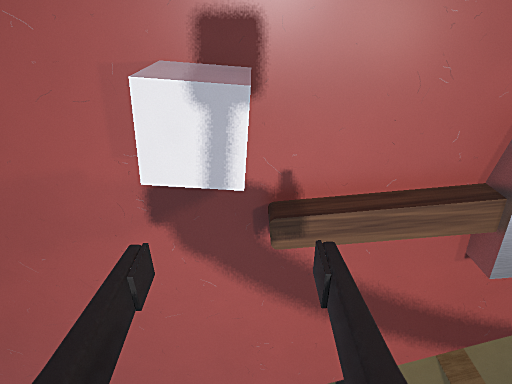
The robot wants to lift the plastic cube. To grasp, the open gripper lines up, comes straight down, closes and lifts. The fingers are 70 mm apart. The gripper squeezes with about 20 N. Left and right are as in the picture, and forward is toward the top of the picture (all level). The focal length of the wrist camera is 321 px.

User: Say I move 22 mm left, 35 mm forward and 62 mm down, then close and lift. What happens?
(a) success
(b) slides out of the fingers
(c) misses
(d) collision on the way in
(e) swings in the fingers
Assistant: a
